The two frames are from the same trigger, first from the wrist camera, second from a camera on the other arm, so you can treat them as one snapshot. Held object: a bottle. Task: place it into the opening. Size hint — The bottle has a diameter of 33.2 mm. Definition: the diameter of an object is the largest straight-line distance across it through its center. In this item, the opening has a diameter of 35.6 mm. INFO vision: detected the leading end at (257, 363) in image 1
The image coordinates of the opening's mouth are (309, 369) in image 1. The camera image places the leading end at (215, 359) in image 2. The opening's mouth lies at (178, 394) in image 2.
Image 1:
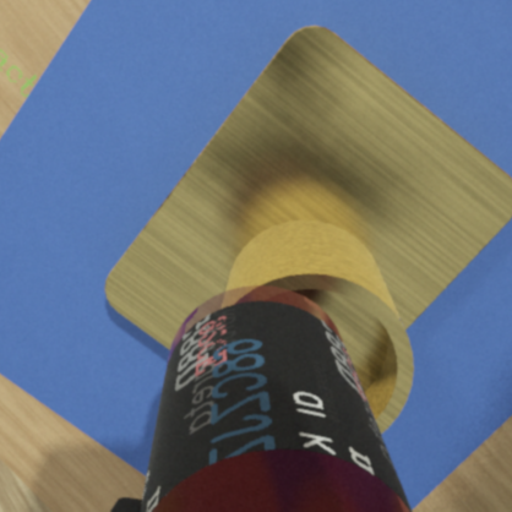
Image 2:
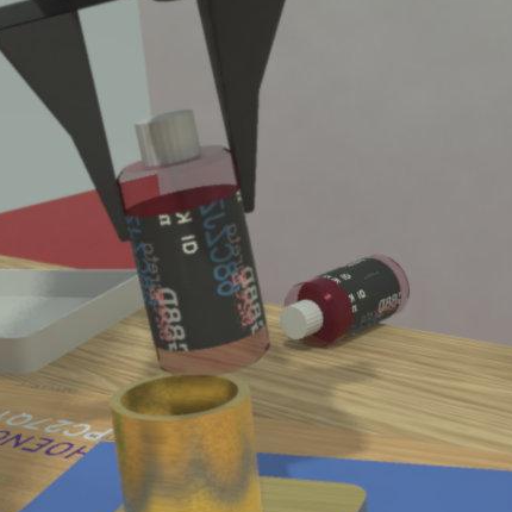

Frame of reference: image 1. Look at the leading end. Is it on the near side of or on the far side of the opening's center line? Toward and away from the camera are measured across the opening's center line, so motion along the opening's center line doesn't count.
Near side
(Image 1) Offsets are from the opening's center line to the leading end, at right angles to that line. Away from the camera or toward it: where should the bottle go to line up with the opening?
Away from it
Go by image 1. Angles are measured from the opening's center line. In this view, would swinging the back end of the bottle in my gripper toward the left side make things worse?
No
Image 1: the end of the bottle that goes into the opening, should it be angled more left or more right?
right
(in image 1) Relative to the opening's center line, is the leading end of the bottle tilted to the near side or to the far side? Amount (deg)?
Near side, 1.0 degrees
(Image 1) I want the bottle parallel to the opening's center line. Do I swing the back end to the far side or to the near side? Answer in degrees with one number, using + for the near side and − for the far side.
1.0
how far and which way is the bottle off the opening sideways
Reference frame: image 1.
10.4 mm left
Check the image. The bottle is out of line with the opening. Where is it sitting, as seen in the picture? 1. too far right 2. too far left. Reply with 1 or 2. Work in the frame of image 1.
2
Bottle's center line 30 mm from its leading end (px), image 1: (267, 468)
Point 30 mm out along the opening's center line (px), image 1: (316, 460)
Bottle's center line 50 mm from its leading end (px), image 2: (180, 195)
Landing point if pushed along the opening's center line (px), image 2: (219, 395)
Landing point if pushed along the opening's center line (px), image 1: (259, 337)
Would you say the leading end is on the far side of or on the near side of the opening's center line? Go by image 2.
Near side
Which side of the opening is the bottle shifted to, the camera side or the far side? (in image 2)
The camera side, 4.0 mm.
